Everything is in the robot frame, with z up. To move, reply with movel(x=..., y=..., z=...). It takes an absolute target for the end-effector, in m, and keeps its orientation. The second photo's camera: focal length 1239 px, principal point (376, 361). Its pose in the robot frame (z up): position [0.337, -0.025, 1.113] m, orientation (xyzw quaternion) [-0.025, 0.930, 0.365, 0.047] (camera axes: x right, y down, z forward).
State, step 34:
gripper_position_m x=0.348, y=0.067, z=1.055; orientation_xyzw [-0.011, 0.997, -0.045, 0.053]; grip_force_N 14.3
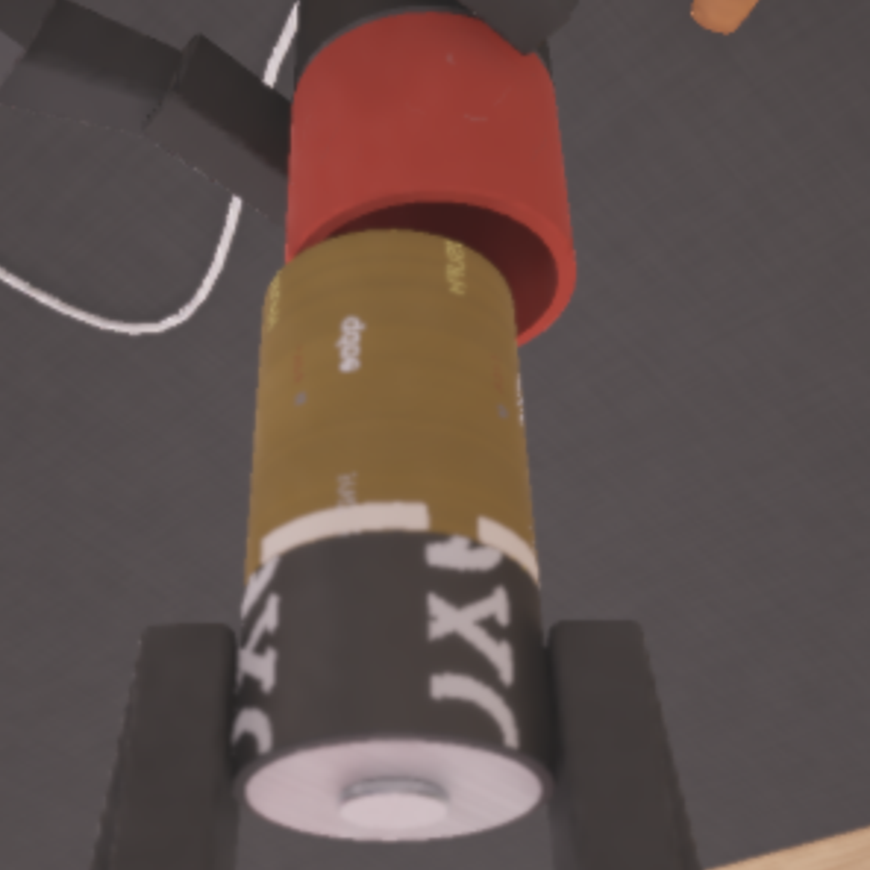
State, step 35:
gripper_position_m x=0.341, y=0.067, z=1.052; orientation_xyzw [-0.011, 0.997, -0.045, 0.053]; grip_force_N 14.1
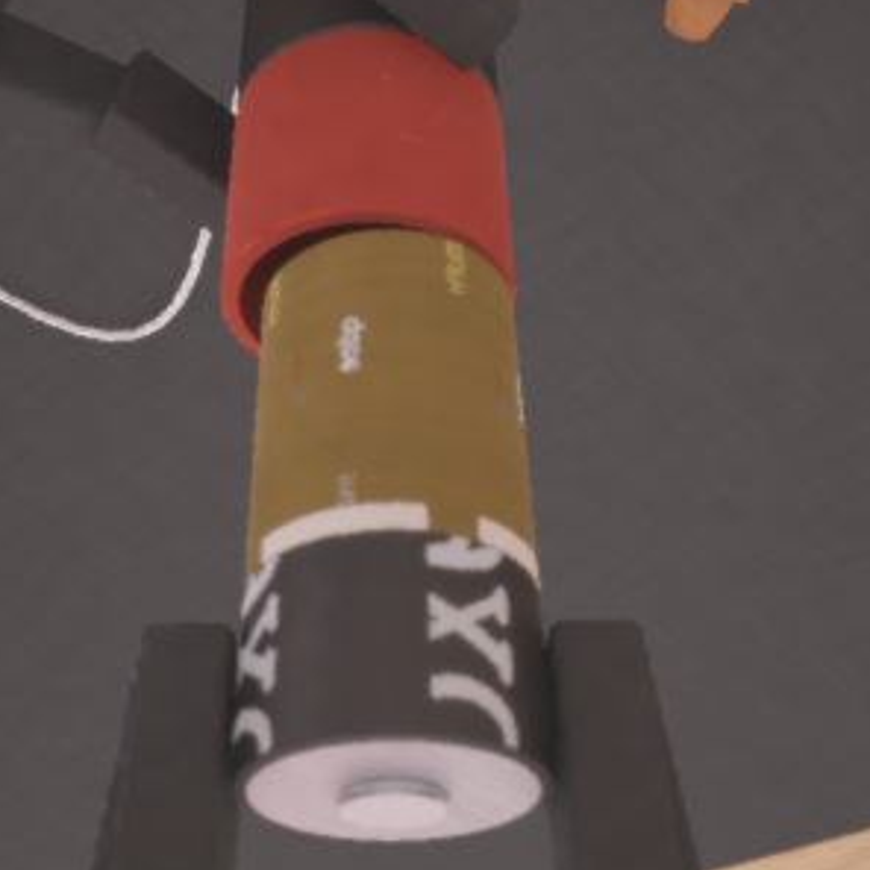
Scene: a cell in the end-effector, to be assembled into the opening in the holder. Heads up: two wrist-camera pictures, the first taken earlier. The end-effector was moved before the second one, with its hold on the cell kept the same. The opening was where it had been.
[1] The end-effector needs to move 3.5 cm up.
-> movel(x=0.341, y=0.067, z=1.087)
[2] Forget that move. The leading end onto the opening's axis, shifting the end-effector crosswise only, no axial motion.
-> movel(x=0.343, y=0.067, z=1.052)
